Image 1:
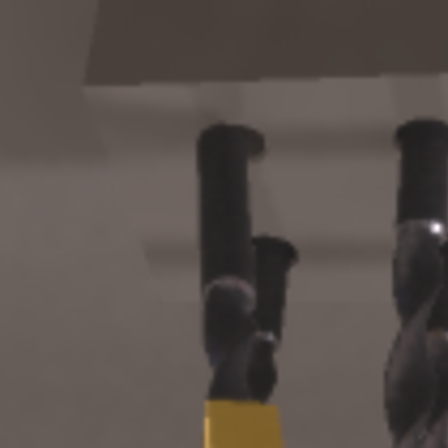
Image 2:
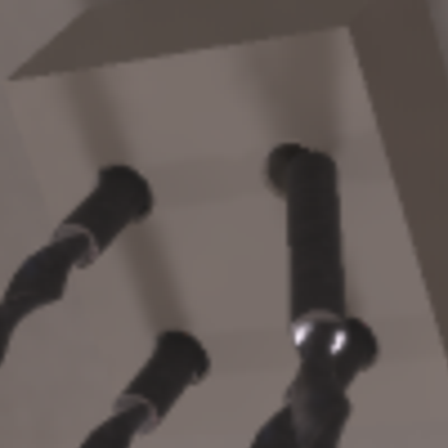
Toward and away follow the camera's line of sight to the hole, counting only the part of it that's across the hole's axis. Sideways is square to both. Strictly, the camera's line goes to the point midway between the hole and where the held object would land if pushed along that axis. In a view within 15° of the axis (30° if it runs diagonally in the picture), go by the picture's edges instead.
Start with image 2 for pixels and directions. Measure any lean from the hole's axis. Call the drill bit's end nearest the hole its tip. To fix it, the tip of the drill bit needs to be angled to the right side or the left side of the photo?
It needs to be angled to the right side.
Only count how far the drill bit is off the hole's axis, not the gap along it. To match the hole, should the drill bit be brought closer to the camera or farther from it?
Farther
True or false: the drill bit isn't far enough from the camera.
True
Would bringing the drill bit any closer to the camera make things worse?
Yes
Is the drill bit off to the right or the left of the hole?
It's off to the right.
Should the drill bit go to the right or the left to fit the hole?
It should go to the left.
